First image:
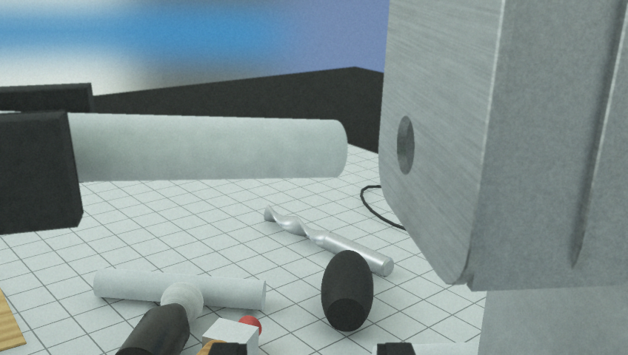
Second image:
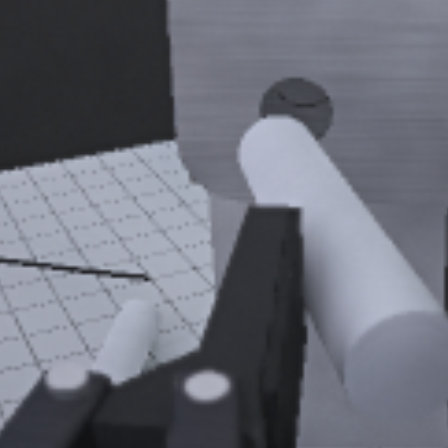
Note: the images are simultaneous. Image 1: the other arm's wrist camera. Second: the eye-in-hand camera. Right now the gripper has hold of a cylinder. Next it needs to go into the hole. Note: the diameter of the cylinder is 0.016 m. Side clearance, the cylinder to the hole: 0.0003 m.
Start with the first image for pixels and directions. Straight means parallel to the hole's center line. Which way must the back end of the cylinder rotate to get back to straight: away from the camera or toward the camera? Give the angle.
Away from the camera, 16°

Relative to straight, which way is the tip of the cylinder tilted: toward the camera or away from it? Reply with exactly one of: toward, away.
away

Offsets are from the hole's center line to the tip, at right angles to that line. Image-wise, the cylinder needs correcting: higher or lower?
Higher

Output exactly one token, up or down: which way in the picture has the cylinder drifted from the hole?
down

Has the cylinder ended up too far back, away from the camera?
Yes

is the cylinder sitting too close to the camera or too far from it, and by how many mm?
too far from the camera, 2.9 mm
